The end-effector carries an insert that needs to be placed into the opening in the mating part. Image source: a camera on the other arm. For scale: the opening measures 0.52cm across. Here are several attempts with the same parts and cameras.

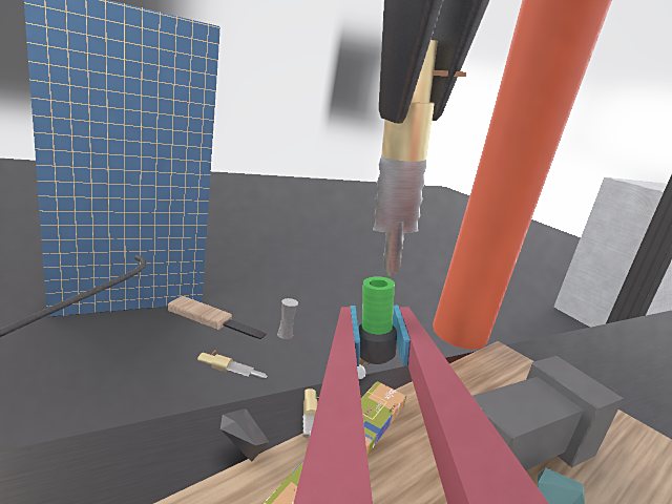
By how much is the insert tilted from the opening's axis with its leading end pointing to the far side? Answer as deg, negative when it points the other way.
3
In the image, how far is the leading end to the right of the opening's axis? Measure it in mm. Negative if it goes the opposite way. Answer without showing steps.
3.1
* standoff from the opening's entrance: 3.9 mm

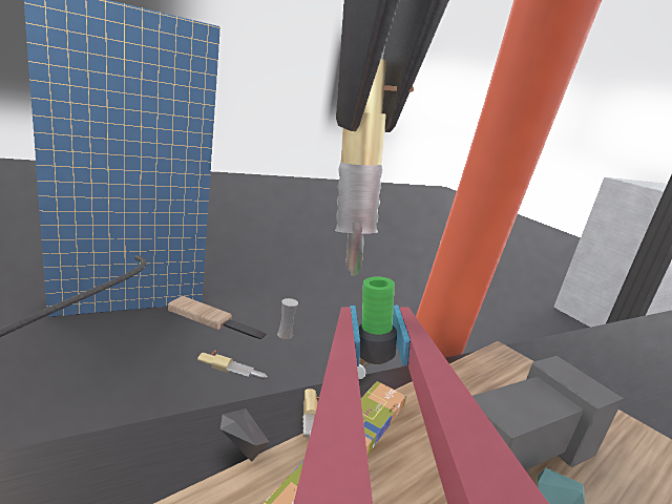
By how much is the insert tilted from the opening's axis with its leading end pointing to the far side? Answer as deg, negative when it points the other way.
-3
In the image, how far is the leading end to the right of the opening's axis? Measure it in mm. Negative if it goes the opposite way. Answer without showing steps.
-7.4
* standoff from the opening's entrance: 0.8 mm

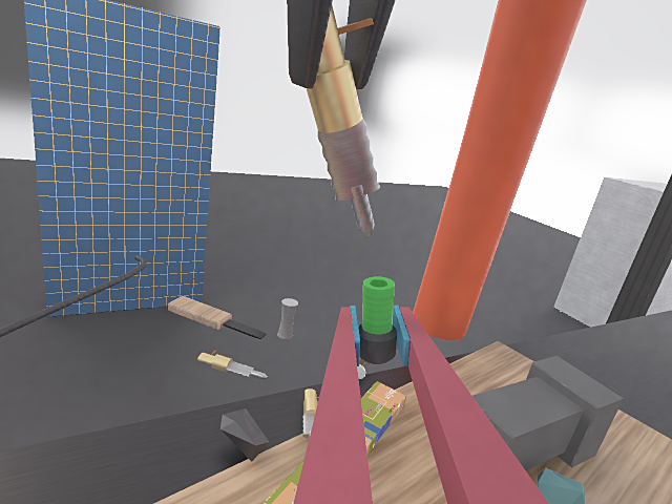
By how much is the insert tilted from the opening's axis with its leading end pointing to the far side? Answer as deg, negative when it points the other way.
15
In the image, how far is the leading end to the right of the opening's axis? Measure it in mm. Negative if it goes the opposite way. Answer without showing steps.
-3.4
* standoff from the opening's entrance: 13.4 mm

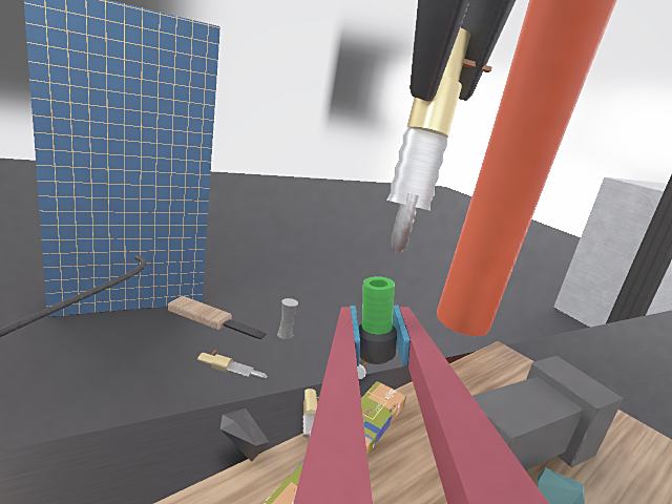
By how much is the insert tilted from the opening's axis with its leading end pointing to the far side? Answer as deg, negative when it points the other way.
-15
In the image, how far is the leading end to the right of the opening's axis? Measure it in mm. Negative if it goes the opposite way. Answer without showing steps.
4.4
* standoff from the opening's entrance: 10.4 mm

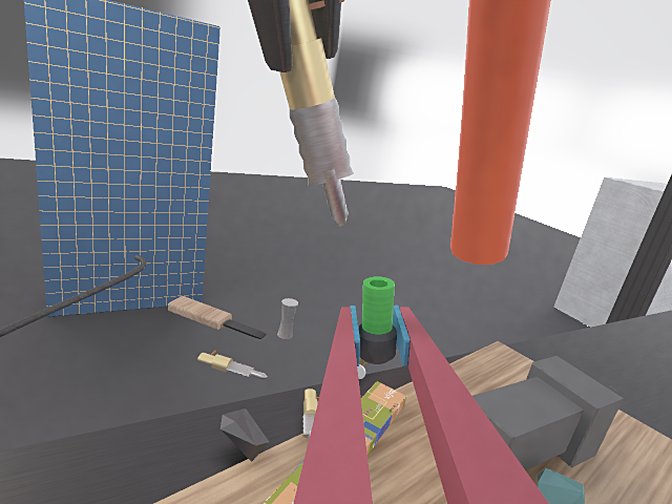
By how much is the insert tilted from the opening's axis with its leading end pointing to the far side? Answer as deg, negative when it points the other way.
8
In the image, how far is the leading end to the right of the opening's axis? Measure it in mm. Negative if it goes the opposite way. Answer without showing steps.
-10.5
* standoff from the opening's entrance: 17.1 mm

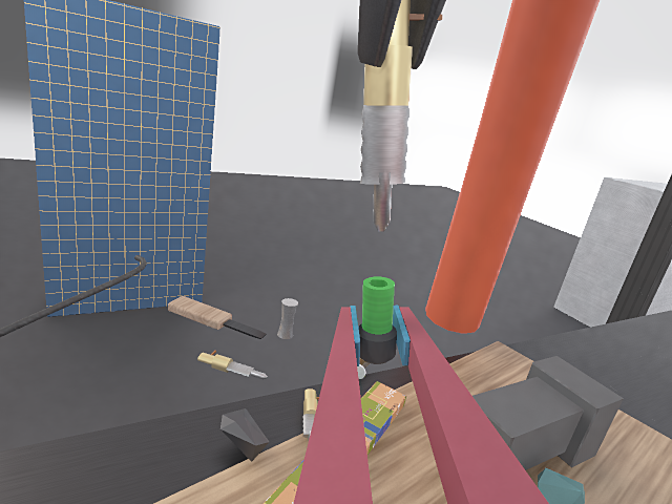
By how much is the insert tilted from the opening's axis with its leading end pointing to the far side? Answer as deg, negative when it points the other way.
0
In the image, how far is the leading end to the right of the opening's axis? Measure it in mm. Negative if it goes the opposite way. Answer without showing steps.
0.0
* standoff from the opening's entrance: 15.5 mm

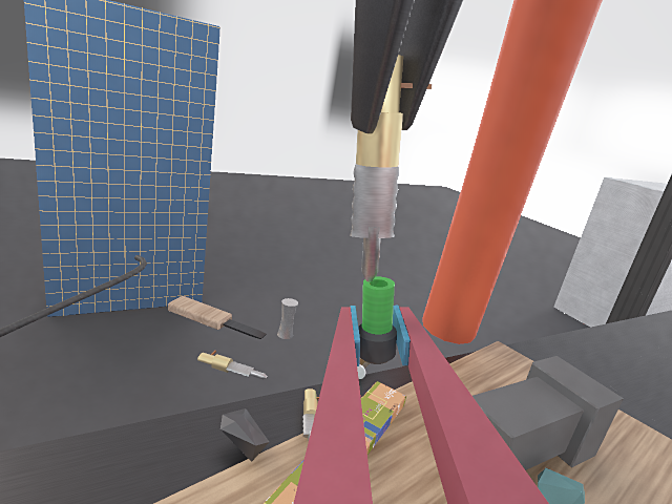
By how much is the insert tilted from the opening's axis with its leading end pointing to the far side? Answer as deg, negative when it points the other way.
-2
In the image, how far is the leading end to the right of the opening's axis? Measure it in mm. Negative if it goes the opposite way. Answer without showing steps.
-2.7
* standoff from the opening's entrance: 1.2 mm

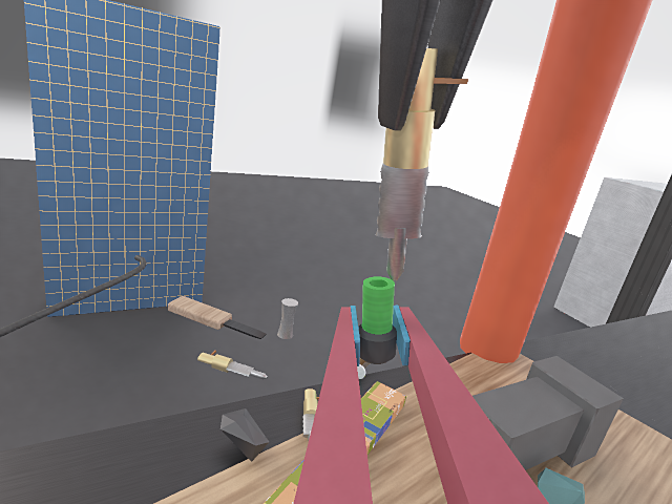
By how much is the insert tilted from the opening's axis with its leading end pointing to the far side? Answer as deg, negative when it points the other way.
4
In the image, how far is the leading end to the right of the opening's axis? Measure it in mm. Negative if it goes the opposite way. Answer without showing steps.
4.2
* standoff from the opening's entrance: 2.2 mm
